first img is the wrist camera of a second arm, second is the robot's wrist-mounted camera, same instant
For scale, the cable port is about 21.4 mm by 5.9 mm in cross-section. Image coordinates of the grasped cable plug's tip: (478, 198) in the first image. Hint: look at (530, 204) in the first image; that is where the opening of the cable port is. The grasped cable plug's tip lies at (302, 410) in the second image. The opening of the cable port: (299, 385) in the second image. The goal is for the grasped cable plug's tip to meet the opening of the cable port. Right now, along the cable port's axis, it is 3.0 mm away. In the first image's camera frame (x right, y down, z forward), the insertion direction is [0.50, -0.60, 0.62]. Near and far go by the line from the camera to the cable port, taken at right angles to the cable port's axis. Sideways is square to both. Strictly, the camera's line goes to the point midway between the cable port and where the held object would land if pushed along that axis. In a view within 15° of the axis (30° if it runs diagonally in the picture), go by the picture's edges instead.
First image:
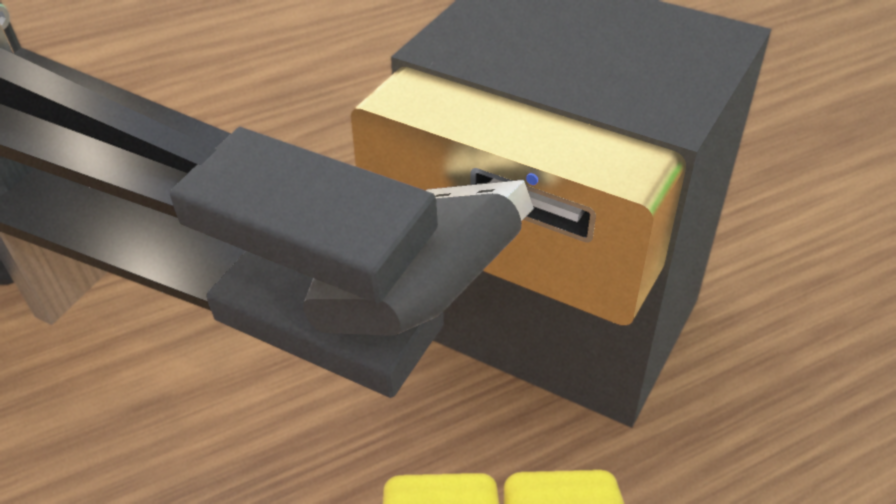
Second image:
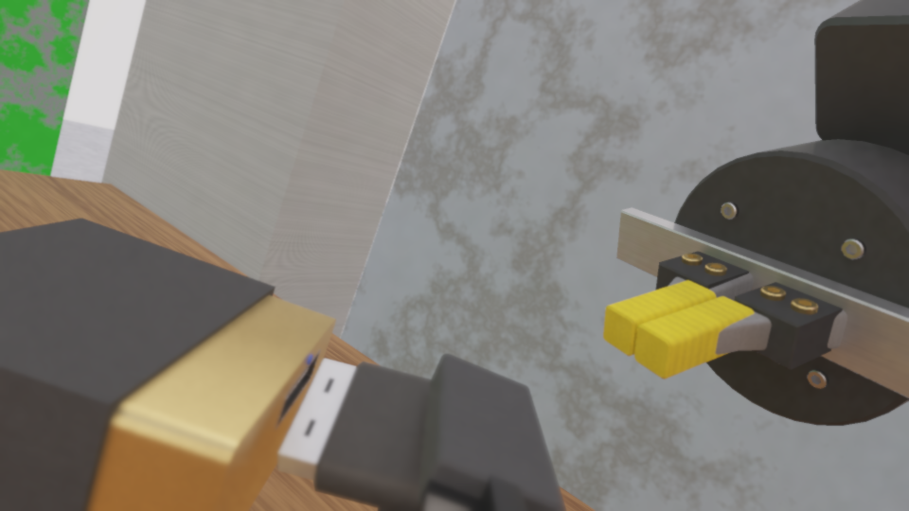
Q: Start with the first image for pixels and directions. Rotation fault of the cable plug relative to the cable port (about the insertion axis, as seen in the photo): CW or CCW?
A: CCW
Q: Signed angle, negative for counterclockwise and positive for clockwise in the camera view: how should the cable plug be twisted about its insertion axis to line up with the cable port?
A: 27.3°
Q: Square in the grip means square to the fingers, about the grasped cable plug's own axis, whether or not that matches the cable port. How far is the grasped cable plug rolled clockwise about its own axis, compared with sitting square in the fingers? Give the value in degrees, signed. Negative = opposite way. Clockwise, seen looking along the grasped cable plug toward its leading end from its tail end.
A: -27.6
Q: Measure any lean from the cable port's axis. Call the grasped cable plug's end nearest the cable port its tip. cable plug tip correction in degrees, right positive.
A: -4.9
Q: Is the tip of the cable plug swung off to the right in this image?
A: Yes.
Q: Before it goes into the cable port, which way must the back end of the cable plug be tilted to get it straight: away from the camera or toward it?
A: The back end must be tilted 4.2° away from the camera.
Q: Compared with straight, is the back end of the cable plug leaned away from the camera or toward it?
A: Toward the camera
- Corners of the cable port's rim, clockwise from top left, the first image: (475, 171), (590, 212), (587, 238), (475, 197)
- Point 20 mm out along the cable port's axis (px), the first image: (474, 277)
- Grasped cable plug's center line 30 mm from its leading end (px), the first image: (375, 293)
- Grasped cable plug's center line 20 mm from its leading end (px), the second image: (411, 439)
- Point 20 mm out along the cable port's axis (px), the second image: (398, 420)
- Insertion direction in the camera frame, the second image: [-0.94, -0.34, -0.04]
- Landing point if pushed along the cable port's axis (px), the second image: (286, 404)
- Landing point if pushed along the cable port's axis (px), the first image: (487, 188)
